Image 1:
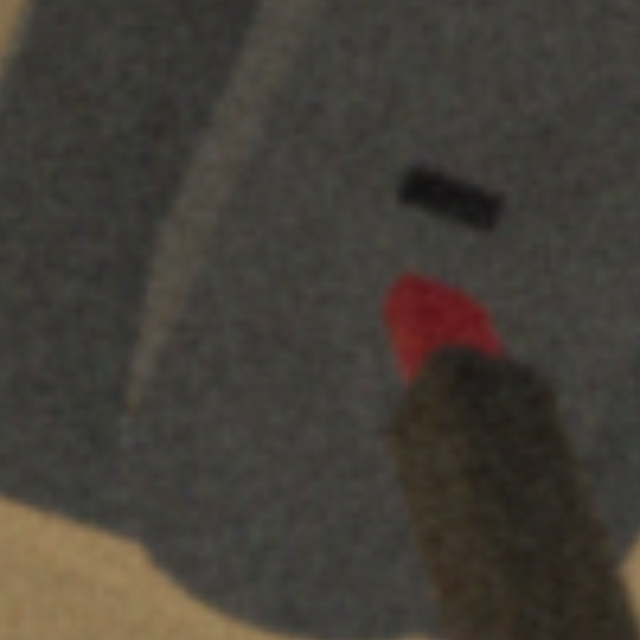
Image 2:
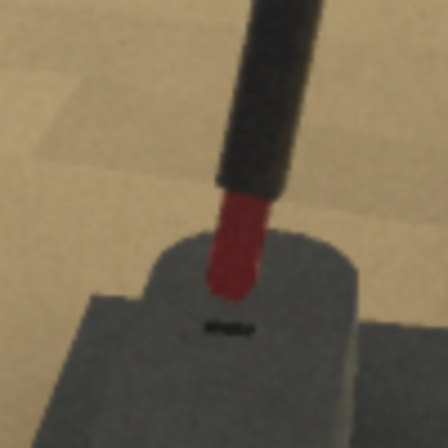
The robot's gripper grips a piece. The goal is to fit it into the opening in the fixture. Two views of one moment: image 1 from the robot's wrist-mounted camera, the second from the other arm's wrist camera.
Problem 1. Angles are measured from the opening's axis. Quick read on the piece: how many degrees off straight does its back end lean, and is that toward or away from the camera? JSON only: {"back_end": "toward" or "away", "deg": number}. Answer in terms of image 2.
{"back_end": "away", "deg": 10}

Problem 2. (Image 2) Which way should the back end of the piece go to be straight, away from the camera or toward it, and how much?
Toward the camera, 10 degrees.

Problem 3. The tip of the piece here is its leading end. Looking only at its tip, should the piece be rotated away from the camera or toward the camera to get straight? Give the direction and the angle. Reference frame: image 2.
Away from the camera, 10°

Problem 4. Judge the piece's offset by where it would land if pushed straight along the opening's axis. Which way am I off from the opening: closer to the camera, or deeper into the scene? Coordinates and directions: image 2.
Closer to the camera.

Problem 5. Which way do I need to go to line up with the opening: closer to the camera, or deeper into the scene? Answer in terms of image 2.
Deeper into the scene.

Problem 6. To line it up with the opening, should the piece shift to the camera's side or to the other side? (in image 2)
the other side

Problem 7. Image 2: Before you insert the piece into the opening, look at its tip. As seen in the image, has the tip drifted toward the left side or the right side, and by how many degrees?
The left side, 10 degrees
